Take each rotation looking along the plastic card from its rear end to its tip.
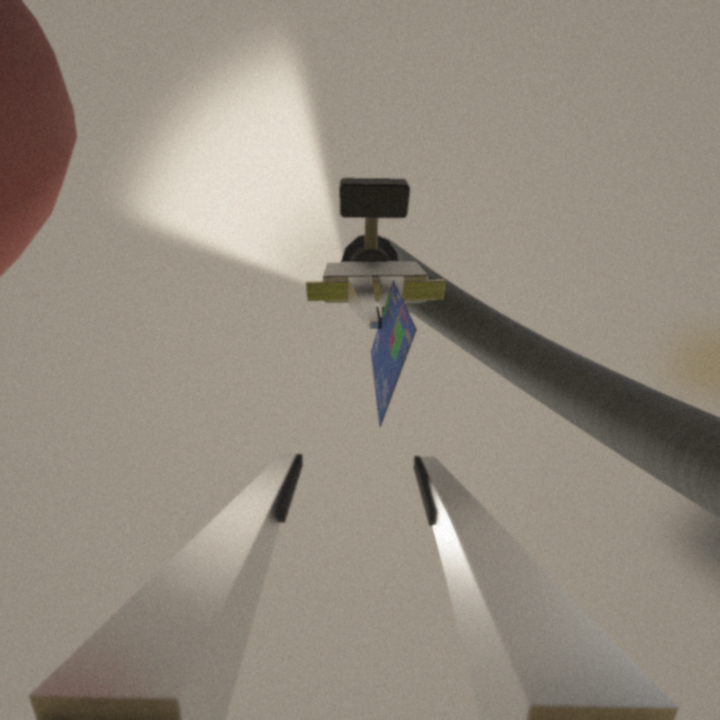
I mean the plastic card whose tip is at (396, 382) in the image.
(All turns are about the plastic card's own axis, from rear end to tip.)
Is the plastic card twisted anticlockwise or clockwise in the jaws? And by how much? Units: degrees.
anticlockwise, 15 degrees
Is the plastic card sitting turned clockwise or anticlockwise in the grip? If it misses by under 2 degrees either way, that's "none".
anticlockwise
